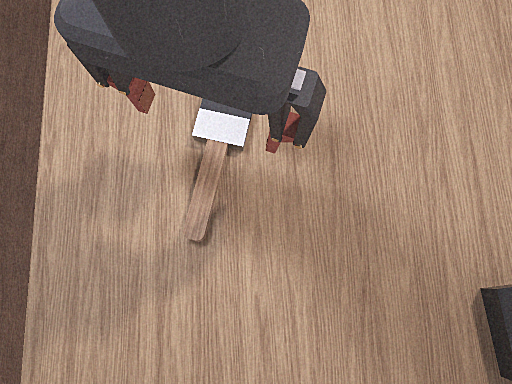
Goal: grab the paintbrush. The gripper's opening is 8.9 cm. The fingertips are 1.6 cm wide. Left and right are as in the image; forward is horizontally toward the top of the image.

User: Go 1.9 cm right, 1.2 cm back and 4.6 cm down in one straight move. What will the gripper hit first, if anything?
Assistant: Nothing
